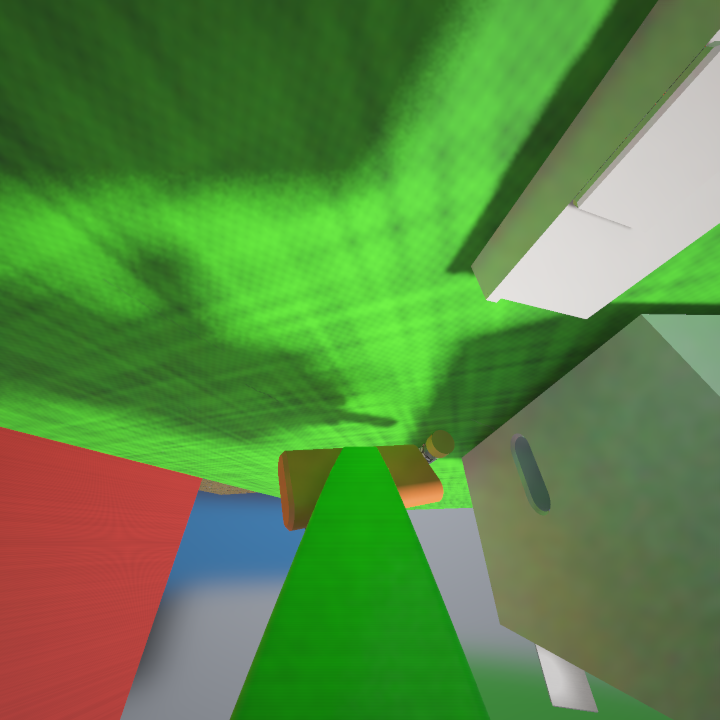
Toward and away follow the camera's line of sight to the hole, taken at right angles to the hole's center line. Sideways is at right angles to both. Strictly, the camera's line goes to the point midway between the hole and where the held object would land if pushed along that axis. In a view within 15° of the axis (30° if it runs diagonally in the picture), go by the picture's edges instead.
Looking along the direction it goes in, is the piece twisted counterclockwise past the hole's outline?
Yes.
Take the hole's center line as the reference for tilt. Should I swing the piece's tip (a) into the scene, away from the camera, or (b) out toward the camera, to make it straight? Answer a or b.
b
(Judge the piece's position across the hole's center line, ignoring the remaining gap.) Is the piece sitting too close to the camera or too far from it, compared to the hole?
Too far
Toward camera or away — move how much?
11.3 mm toward the camera.
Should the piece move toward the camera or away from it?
toward
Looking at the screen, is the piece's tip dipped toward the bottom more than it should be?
No
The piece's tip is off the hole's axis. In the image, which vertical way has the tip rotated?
Up
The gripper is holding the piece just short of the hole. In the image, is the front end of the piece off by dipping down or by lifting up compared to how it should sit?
up
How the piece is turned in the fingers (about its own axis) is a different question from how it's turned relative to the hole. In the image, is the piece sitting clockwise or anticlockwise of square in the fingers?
clockwise
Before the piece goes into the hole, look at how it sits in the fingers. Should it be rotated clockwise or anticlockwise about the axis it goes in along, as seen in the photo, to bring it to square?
It should be rotated anticlockwise.
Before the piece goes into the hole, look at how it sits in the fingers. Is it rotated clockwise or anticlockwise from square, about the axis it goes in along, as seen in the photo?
It's rotated clockwise from square.
